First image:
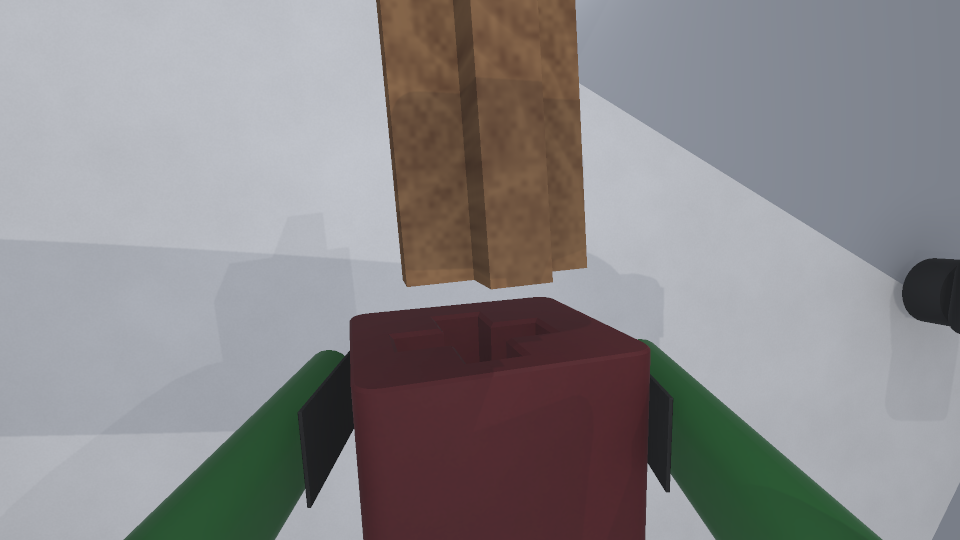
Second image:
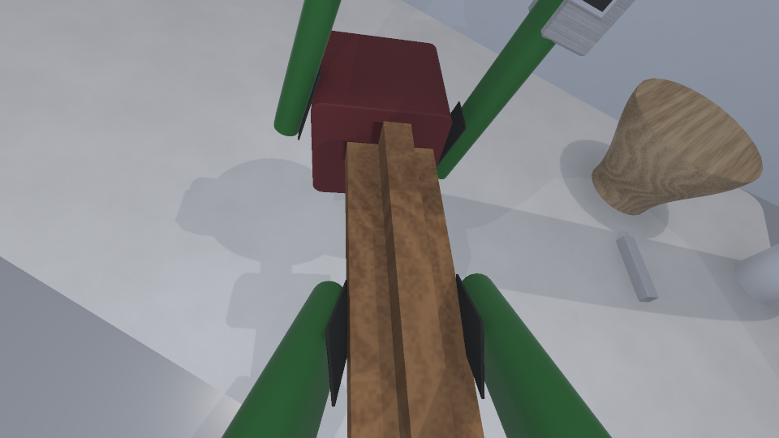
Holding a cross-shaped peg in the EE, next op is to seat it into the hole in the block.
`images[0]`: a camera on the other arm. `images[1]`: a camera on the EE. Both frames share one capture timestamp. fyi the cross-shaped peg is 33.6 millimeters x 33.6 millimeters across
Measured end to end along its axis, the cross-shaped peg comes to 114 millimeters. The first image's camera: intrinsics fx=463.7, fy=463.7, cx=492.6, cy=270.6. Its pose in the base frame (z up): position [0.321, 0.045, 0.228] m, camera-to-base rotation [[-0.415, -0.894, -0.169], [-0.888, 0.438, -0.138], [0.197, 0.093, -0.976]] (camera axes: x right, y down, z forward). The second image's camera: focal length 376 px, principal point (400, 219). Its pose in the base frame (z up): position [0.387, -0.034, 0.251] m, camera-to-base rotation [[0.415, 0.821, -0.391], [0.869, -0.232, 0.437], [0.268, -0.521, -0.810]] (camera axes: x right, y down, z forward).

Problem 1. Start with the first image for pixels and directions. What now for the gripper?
Swing the cross-shaped peg's rear end 2.3° right and 2.1° to the near side, pivoting on its tip. Twist it 2.2° counterclockwise, as seen from its rear end. Move the cross-shaped peg 5 mm left and 16 mm to the far side. Then push it straight in.
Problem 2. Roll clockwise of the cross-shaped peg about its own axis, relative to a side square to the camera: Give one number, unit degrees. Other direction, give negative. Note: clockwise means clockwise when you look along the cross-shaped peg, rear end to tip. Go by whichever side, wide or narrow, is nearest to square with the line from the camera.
-14.6
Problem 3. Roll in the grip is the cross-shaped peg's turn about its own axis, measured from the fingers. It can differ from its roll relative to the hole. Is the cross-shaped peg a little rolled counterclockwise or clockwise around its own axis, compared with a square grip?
clockwise
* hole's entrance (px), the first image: (473, 333)
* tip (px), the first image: (494, 273)
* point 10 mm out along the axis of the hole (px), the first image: (472, 290)
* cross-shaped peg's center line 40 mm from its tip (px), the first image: (478, 53)
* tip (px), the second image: (388, 154)
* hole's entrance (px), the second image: (382, 154)
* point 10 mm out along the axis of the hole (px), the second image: (383, 170)
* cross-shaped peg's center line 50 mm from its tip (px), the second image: (399, 269)
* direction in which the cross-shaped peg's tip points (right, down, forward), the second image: [-0.09, -0.84, 0.53]
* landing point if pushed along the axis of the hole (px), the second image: (387, 127)
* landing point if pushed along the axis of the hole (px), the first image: (496, 355)
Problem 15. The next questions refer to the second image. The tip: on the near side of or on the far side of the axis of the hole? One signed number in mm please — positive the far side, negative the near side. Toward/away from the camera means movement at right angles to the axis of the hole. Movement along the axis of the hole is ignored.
-16
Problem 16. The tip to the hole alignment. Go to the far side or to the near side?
far side
